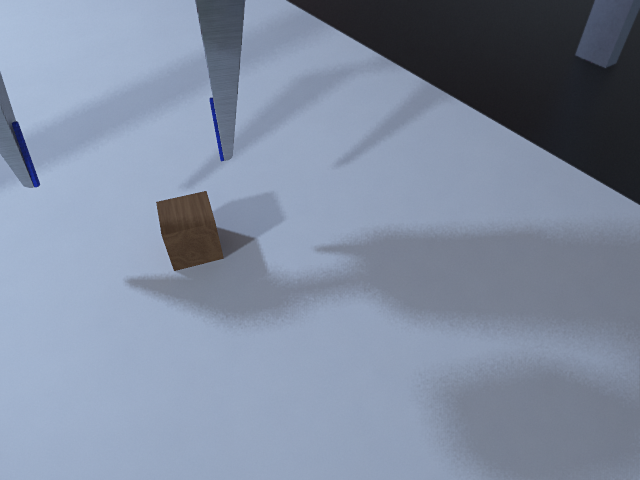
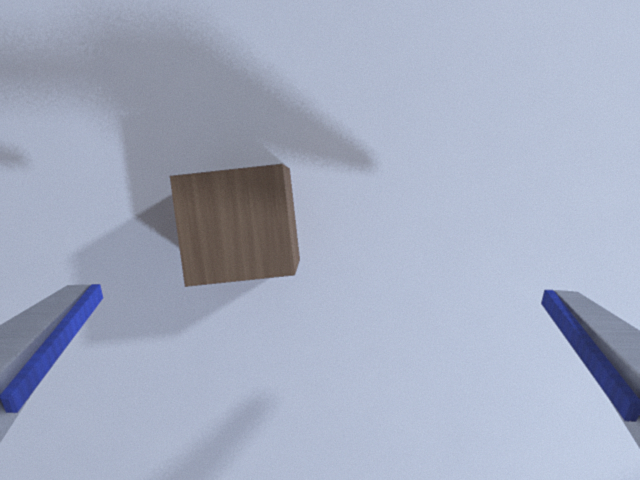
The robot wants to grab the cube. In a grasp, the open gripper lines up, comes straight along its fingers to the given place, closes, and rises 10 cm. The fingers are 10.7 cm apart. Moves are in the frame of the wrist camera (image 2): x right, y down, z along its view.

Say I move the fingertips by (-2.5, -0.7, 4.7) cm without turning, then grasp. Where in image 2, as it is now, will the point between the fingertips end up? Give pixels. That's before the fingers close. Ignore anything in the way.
(248, 256)

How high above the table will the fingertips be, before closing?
1.0 cm

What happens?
It's held firmly, and lifts cleanly.

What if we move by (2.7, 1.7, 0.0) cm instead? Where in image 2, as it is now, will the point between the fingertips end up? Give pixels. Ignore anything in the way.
(430, 364)

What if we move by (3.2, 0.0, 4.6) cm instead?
(416, 278)
